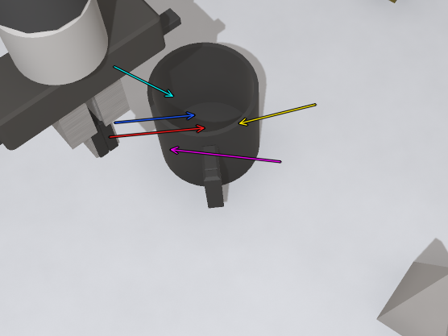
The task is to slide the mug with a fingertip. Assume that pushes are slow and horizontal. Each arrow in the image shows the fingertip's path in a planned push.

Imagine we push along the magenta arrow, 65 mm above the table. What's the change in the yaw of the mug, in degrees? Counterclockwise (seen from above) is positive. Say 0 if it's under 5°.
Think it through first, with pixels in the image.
The push goes from [280, 161] to [171, 149].
In the image, it goes mostly left.
The center of mass is at [208, 128]. Projected to the push's height, it's at [205, 106].
The push's line passes below the center of mass.
Pushing left, below the center of mass, turns it clockwise.
Answer: -32
